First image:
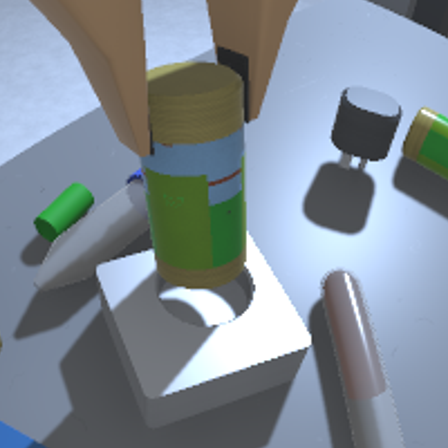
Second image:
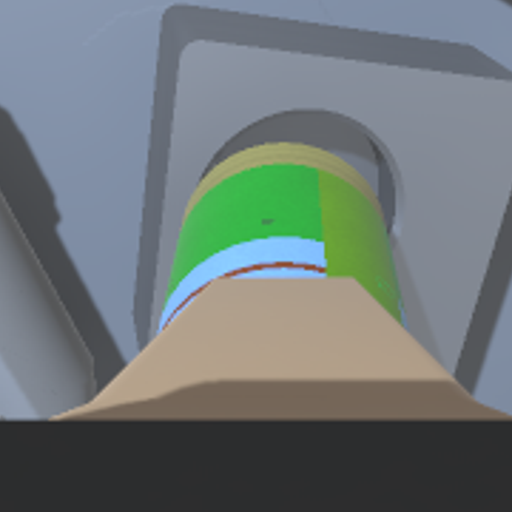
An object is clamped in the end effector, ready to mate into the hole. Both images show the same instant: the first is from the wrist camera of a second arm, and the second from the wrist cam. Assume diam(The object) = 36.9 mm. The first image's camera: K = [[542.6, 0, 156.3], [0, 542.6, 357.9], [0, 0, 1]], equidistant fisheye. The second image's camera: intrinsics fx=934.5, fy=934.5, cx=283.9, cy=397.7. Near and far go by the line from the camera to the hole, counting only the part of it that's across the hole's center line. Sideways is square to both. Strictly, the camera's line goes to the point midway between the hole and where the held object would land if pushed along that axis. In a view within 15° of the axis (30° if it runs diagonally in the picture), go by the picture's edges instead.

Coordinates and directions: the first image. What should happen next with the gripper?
Swing the object's tail end 8° to the right and 10° toward the viewer, pivoting on its leading end. Shift the object 0.28 cm to the right and 0.42 cm toward the viewer. Then slide it straight in.
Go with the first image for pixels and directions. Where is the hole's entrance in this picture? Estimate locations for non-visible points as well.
(205, 284)
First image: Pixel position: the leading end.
(200, 262)
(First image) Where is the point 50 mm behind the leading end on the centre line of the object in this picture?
(192, 155)
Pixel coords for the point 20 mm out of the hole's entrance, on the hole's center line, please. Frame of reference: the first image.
(208, 253)
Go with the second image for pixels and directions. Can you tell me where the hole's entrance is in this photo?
(299, 219)
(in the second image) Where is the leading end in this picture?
(283, 238)
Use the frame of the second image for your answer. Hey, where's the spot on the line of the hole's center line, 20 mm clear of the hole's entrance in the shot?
(325, 264)
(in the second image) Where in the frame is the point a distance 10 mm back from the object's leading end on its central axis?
(283, 263)
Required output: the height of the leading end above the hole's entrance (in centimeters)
0.87 cm
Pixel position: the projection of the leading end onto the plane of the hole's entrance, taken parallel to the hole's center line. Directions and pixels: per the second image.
(274, 219)
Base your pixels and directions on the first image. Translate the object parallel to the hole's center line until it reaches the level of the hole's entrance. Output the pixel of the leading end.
(199, 276)
